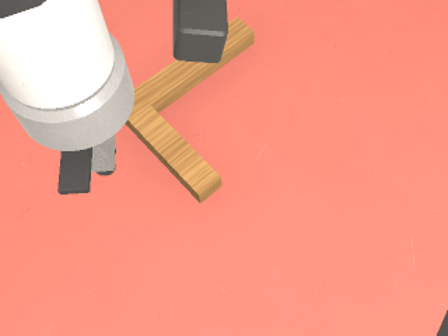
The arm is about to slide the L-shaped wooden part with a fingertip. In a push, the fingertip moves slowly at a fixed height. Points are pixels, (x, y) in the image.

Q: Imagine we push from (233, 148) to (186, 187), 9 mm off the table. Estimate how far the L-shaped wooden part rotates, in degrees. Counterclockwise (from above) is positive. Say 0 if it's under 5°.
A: -20
